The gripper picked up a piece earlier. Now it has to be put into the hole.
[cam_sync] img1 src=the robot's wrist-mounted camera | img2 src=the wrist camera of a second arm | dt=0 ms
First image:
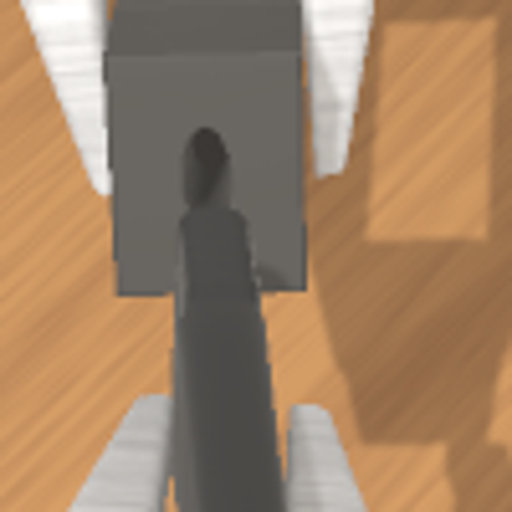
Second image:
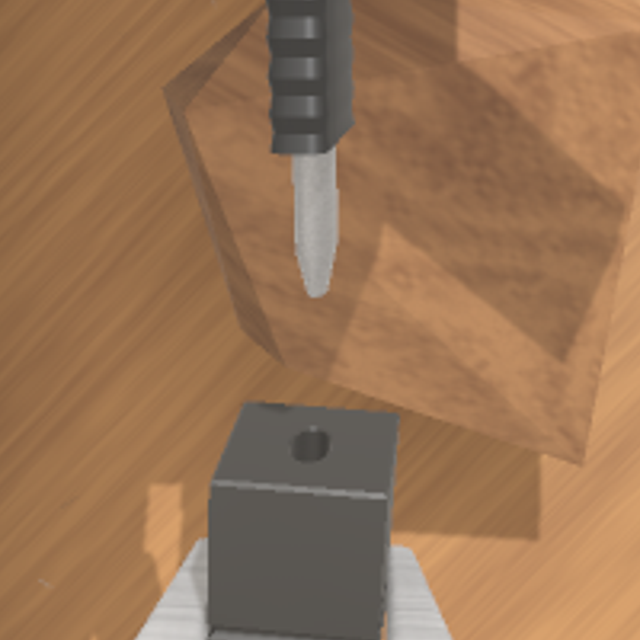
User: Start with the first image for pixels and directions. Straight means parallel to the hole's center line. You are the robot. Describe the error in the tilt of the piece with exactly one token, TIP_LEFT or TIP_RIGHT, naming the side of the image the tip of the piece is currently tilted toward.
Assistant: TIP_LEFT

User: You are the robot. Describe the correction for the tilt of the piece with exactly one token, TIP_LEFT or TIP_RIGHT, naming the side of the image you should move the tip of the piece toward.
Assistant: TIP_RIGHT
